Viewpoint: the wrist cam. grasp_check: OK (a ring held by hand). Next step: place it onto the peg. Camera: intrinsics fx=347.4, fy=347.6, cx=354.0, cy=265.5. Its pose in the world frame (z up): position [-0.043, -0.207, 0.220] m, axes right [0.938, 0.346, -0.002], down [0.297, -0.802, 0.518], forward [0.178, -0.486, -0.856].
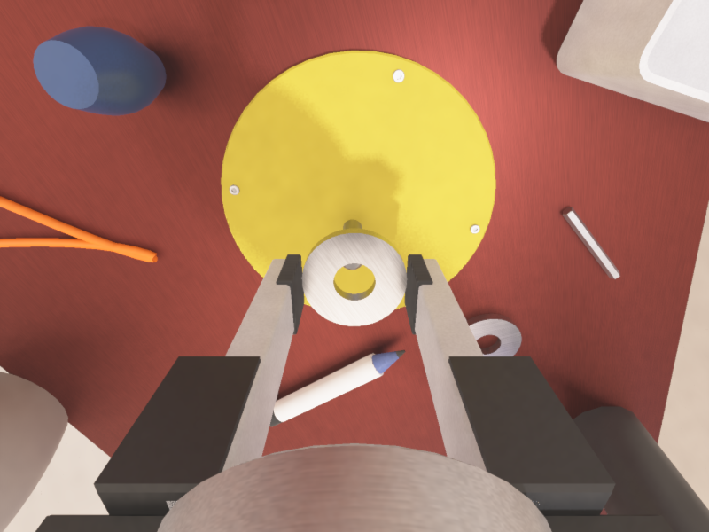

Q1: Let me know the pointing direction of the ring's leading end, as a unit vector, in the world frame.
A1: [0.03, -0.09, -1.00]
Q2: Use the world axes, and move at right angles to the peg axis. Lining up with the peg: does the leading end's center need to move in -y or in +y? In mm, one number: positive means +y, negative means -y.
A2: 2.1
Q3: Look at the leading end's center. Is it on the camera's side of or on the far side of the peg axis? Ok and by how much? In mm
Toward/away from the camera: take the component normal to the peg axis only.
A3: far side, 2.7 mm
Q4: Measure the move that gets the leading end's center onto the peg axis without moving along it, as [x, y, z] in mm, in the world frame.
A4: [-2.1, 2.1, 0.0]
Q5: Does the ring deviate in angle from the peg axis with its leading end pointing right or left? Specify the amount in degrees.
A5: 0 degrees
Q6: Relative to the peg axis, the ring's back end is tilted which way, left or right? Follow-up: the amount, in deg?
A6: 0 degrees
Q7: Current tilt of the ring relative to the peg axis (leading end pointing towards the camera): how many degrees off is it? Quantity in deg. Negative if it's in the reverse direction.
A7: -6
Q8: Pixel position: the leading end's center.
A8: [354, 276]
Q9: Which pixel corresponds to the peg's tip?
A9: [351, 261]
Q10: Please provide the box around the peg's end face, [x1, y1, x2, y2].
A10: [343, 254, 360, 269]
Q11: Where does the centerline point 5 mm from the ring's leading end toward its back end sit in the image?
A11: [354, 281]
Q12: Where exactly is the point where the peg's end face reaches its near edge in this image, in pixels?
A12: [352, 254]
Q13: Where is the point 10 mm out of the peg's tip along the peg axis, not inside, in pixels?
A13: [351, 272]
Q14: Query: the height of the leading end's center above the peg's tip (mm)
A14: 8.6 mm
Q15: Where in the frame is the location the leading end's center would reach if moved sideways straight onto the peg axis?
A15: [351, 271]
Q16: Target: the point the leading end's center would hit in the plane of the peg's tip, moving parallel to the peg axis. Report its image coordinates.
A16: [354, 266]
